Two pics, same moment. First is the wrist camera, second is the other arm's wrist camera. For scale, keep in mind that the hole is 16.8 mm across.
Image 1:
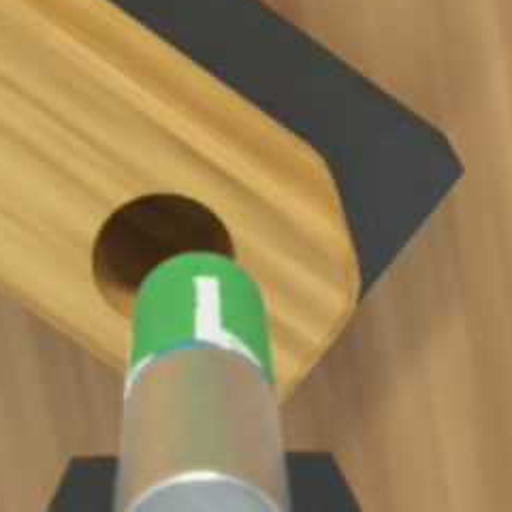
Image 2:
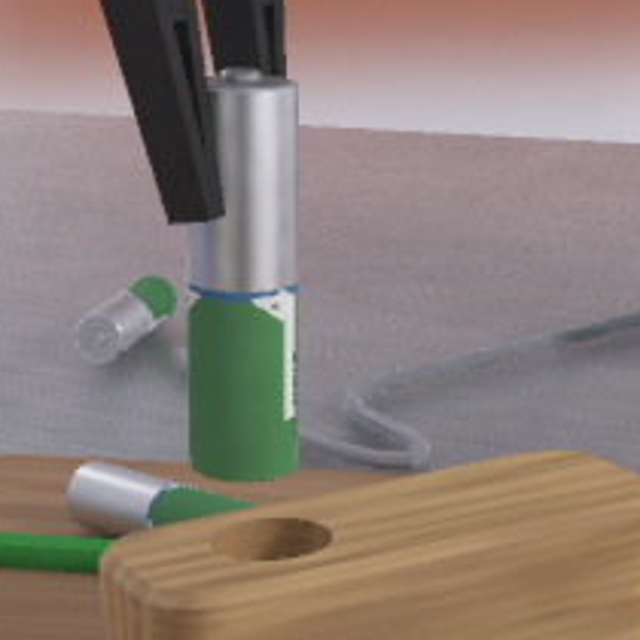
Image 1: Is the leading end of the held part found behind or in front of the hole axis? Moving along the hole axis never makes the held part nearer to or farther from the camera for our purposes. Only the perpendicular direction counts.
behind
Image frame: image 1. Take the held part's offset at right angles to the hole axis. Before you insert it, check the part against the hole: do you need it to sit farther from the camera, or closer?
Closer
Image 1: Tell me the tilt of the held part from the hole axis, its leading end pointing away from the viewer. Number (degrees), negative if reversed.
+3
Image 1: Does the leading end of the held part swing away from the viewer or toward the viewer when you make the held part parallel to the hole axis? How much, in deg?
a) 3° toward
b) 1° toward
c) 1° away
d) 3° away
a
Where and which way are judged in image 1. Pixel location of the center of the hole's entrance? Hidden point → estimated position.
(163, 261)
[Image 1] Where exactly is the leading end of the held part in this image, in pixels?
(199, 314)
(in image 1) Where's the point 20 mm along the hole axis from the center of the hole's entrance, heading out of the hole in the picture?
(161, 337)
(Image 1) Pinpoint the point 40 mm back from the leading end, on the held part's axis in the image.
(202, 499)
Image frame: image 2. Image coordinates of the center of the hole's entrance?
(271, 538)
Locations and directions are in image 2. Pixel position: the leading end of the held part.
(244, 466)
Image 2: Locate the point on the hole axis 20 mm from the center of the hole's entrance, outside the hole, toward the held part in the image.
(264, 396)
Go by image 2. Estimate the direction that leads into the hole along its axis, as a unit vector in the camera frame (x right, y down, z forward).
[0.03, 0.94, 0.34]
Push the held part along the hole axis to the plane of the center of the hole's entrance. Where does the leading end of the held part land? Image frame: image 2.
(248, 546)
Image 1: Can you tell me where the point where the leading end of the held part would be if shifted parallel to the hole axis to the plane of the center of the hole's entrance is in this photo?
(198, 273)
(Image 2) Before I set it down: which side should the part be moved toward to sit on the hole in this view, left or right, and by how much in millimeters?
Right, 3.2 millimeters
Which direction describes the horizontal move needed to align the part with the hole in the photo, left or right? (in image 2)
Right
